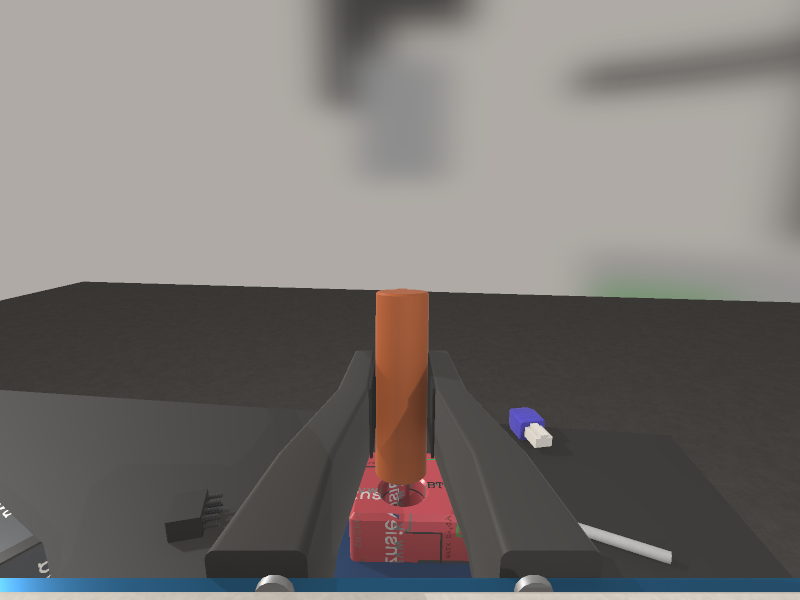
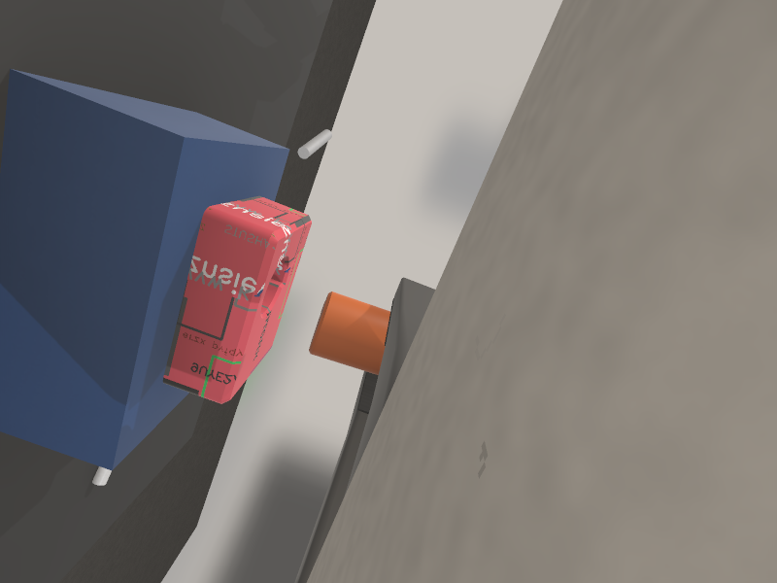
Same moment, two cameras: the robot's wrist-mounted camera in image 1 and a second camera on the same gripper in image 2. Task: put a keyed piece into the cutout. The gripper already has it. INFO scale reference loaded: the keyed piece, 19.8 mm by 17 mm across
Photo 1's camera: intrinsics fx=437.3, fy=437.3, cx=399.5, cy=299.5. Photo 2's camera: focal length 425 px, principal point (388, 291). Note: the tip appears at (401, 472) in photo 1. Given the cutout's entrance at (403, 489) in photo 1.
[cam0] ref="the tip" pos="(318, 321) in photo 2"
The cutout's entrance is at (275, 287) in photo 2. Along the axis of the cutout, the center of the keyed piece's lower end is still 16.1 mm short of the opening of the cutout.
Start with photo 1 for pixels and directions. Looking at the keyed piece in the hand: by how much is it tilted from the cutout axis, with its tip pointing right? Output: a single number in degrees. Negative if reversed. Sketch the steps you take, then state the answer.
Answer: Tip at (401, 472)
50 mm back along its center line: (402, 325)
If it were straight, that would be at (401, 330)
The difference has a component of 1.1 px right
At about 3.17 px/mm, that's 1.1 / 3.17 = 0.3 mm
Its tail end leans asin(0.3 / 50) = 0° that way
=> 0
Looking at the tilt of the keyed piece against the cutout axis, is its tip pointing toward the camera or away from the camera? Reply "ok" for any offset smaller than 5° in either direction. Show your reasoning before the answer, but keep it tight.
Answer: Tip at (401, 472)
50 mm back along its center line: (402, 325)
If it were straight, that would be at (401, 330)
The difference has a component of 5.5 px away from the camera
At about 0.94 px/mm, that's 5.5 / 0.94 = 5.9 mm
Its tail end leans asin(5.9 / 50) = 7° that way, so its tip points toward the camera
=> Toward
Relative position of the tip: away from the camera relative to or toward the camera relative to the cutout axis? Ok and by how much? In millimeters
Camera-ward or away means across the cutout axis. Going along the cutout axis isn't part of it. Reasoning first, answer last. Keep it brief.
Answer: Photo 1: tip at (401, 472), cutout at (403, 489)
Photo 2: tip at (318, 321), cutout at (275, 287)
Let g be the gap along the axis, d the offset away from photo 1's camera, and s the offset to the right in photo 1
s ≈ -0.8 mm
In photo 1 it looks 5.0 mm out along the axis: 0.8 g + 0.6 d = 5.0
In photo 2 it looks 13.3 mm out along the axis: 0.98 g + 0.18 d + 0.08 s = 13.3
Solving: g = 16.0 mm, d = -13.0 mm
=> 13.0 mm toward
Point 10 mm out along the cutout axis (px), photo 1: (403, 465)
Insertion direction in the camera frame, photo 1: [0.00, 0.97, 0.23]
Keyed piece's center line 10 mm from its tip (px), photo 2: (355, 333)
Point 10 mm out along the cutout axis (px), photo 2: (308, 299)
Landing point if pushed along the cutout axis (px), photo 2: (260, 299)
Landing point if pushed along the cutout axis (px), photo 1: (400, 513)
